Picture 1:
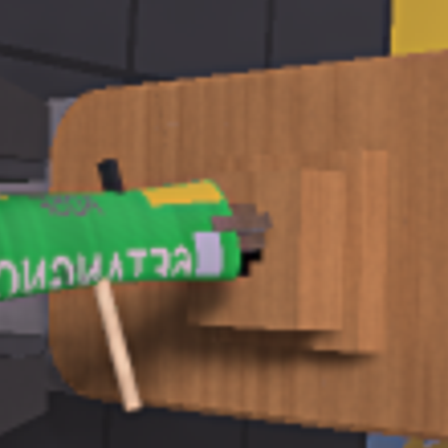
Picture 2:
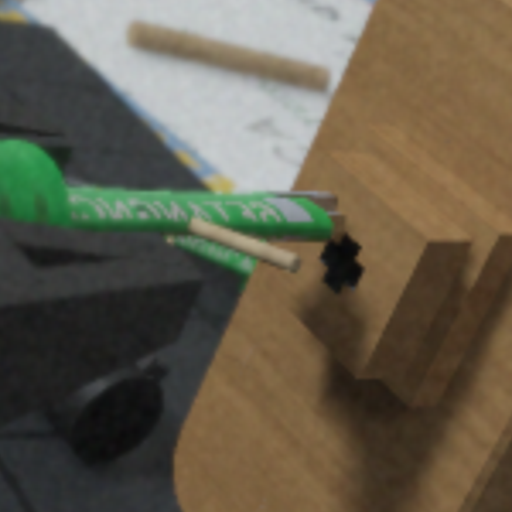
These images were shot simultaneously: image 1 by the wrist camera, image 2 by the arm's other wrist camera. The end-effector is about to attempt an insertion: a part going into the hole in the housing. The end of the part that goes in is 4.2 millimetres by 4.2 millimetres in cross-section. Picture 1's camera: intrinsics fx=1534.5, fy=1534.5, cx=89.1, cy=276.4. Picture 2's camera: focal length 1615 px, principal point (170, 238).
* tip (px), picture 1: (255, 227)
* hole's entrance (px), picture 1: (241, 249)
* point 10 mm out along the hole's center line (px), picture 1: (163, 247)
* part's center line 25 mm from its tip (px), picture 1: (48, 242)
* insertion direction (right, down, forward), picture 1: [0.76, 0.00, 0.64]
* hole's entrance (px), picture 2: (341, 264)
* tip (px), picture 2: (328, 217)
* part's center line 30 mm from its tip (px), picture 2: (70, 212)
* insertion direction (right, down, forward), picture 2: [0.76, 0.00, 0.64]
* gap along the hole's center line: 1.9 mm
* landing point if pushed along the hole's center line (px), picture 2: (343, 217)
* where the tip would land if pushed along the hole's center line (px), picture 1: (269, 227)
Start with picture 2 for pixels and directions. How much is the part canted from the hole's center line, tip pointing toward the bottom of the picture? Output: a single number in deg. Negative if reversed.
0
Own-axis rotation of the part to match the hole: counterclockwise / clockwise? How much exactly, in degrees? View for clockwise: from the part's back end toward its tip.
clockwise, 18°
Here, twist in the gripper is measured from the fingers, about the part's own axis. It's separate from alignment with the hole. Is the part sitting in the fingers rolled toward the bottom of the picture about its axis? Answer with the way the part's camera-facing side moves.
no
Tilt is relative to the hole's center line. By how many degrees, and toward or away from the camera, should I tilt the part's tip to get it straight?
5 degrees, toward the camera.
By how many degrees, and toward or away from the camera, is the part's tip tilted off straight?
5 degrees, away from the camera.
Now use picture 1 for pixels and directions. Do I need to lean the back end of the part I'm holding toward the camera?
No.
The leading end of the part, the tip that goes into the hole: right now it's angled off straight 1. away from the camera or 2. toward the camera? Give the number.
1
